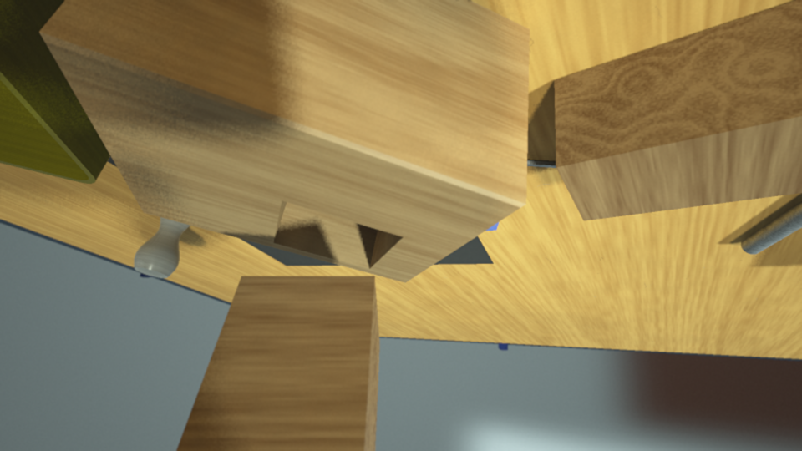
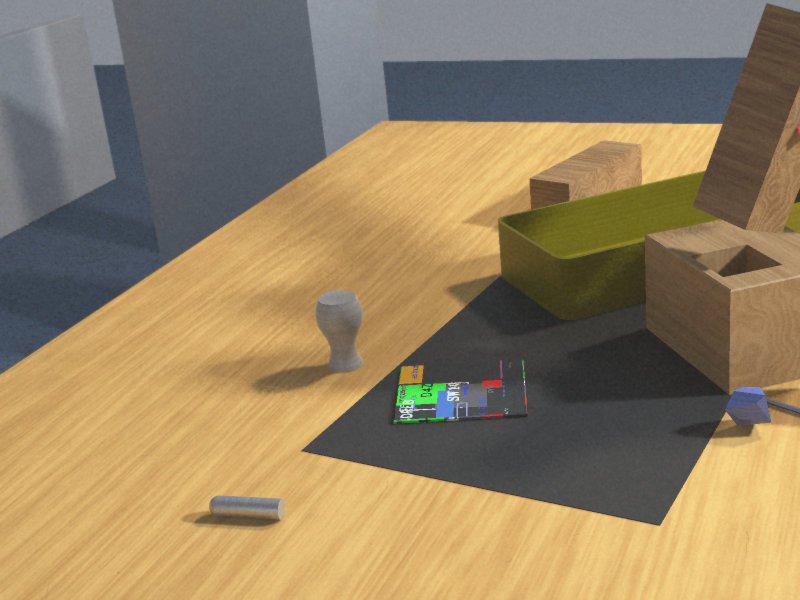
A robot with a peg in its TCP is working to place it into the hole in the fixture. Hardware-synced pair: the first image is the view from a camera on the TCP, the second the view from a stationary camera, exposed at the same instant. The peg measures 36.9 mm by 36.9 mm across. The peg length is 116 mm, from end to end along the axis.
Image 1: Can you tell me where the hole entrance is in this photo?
(332, 240)

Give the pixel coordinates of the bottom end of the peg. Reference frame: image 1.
(318, 313)

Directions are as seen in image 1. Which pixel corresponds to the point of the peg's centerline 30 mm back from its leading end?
(299, 414)

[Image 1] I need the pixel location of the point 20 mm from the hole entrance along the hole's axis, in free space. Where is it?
(318, 297)

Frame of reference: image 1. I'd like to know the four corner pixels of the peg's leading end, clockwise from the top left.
(241, 276), (374, 276), (379, 343), (272, 343)

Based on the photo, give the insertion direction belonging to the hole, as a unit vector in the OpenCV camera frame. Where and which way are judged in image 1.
[0.16, -0.89, 0.43]

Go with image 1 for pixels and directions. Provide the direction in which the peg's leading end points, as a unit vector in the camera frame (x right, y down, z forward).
[0.00, -0.69, 0.72]

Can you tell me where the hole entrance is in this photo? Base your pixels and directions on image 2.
(735, 260)

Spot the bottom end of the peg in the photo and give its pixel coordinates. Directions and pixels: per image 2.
(737, 220)

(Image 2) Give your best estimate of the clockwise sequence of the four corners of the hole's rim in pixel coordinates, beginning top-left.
(690, 256), (747, 244), (782, 264), (723, 277)

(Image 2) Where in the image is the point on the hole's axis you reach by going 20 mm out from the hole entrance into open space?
(735, 227)

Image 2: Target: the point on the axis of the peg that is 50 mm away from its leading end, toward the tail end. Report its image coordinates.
(769, 134)

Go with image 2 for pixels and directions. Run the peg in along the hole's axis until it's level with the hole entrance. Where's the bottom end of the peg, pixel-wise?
(736, 261)

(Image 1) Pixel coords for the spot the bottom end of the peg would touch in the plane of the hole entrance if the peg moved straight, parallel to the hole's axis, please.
(336, 241)

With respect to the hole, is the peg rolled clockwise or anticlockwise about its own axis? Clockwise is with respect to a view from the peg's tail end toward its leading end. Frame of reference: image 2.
Anticlockwise

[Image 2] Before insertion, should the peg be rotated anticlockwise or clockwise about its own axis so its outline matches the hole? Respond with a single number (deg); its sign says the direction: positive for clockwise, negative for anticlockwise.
22

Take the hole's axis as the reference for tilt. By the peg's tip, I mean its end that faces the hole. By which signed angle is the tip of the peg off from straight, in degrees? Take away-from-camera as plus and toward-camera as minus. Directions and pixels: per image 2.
-11°

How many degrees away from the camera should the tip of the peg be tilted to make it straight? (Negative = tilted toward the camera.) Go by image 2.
11°

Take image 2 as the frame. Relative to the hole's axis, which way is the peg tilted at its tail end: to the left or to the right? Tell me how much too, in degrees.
Right, 19 deg

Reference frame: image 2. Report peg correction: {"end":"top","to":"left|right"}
{"end":"top","to":"left"}

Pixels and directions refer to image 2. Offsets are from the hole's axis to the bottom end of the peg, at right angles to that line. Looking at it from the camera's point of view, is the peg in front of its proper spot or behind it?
front

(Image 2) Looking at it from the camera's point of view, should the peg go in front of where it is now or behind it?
behind

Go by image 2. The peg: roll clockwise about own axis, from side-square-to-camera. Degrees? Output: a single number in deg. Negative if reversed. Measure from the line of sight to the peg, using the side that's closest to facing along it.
32
